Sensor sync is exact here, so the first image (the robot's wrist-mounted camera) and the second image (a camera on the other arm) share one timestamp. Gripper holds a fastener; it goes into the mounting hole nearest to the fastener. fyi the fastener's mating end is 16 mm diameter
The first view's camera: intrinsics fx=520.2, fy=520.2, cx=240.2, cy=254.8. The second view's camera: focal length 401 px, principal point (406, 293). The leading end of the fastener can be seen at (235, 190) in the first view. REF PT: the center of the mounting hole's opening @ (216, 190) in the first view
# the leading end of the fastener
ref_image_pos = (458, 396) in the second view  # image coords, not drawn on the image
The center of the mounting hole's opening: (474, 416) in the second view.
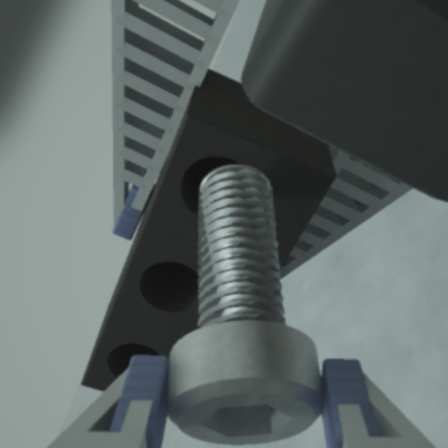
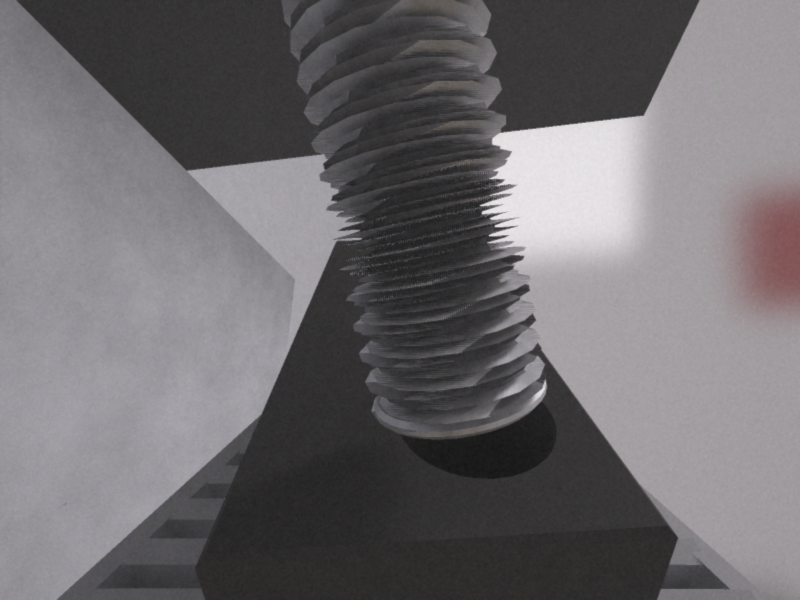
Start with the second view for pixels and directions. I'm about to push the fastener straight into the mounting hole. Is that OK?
Not yet. Tilt the fastener's rear end 12.9° to the right and 11.9° toward the viewer, pivoting on its tip. Move the fastener 2 mm to the right and 5 mm away from the viewer. Then push it straight in.
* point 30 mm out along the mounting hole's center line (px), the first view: (207, 266)
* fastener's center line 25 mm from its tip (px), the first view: (239, 284)
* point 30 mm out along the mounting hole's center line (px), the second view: (492, 111)
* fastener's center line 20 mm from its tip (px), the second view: (415, 174)
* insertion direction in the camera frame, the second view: [0.01, 0.93, 0.37]
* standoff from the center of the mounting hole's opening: 6 mm
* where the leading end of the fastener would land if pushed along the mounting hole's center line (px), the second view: (456, 449)
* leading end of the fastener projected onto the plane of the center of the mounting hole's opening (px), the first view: (236, 177)

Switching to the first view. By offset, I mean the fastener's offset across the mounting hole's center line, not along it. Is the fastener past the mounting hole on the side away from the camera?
No
